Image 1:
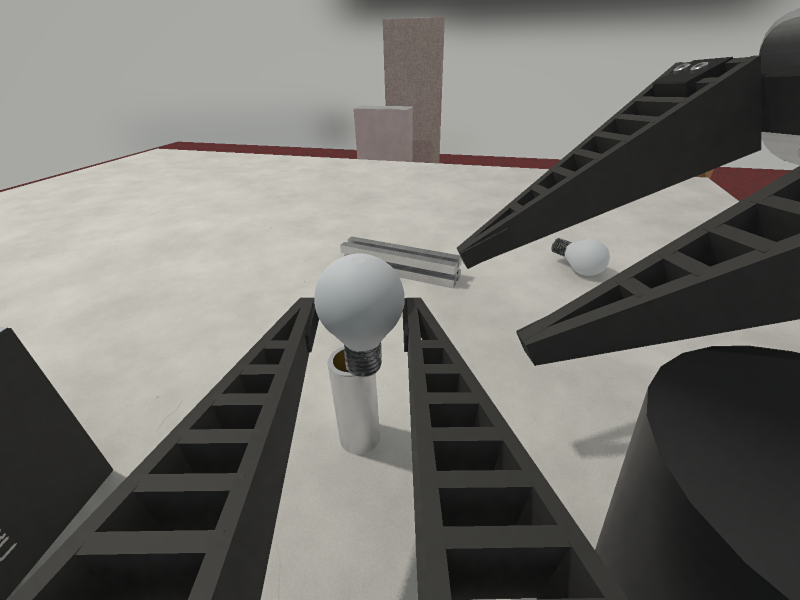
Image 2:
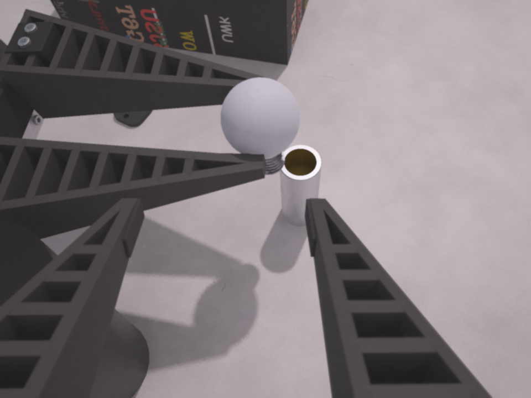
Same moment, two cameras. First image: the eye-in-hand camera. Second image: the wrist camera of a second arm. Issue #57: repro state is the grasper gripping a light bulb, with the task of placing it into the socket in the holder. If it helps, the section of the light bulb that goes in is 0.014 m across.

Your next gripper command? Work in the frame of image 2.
Tilt the light bulb's top 3° right, pivoting on its leading end. Move the light bulb 14.0 mm right and 5.5 mm to the far side. Then slide it straight in.
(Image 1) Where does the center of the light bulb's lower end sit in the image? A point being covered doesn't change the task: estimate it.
(363,364)
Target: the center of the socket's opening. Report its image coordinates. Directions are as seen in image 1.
(351,359)
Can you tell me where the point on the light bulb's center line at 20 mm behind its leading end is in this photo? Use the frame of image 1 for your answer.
(361,325)
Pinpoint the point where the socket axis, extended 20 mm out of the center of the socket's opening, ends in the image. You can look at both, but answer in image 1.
(346,321)
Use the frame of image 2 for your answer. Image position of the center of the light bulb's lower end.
(269,162)
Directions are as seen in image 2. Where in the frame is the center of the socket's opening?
(300,161)
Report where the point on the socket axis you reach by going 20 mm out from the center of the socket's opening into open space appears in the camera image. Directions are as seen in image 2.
(300,136)
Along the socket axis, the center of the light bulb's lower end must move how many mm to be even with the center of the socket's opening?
9.2 mm
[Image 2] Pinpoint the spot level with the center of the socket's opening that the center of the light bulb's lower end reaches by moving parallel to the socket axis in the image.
(270,173)
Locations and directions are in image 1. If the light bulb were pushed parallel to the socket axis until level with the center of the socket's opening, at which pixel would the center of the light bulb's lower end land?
(365,381)
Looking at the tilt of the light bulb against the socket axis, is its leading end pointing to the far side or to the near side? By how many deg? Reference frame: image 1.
3° to the far side
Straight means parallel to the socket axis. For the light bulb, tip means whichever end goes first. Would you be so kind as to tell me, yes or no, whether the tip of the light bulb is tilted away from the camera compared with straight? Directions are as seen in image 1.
Yes
